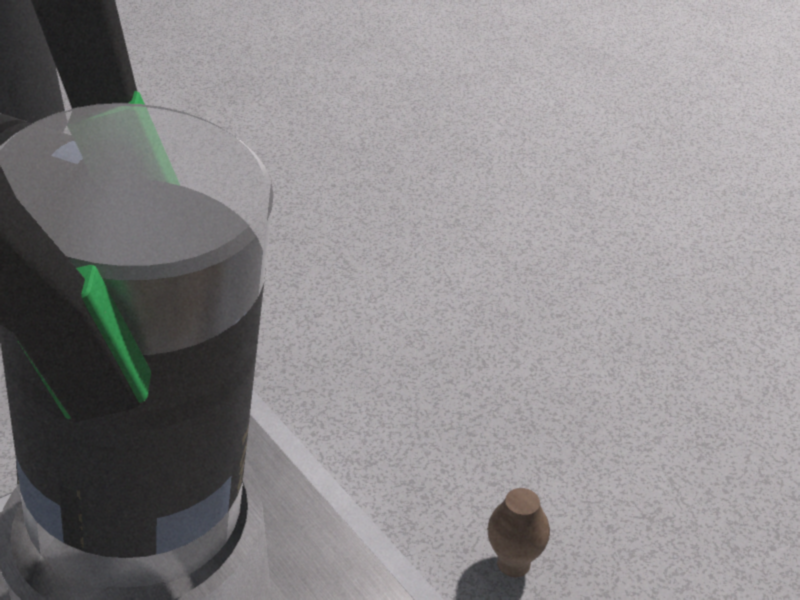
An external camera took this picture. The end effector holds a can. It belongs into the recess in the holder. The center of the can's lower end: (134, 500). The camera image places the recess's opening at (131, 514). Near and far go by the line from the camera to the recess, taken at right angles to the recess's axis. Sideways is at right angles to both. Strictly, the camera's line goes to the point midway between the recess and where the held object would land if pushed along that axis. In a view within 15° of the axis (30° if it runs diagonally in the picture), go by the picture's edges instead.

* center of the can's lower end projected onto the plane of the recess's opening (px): (137, 514)
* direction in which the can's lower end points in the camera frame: [-0.17, 0.72, 0.68]
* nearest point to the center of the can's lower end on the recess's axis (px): (128, 500)
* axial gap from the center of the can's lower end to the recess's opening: 6.2 mm
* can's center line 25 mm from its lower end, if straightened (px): (121, 440)

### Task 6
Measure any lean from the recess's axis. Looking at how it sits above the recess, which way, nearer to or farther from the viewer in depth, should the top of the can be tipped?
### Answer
Away from the viewer

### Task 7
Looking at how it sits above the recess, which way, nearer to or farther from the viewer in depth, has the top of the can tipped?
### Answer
Toward the viewer

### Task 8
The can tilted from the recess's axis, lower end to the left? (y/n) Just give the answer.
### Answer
yes

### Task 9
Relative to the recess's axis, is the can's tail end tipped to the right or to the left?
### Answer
right
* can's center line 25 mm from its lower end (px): (134, 446)
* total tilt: 10 degrees
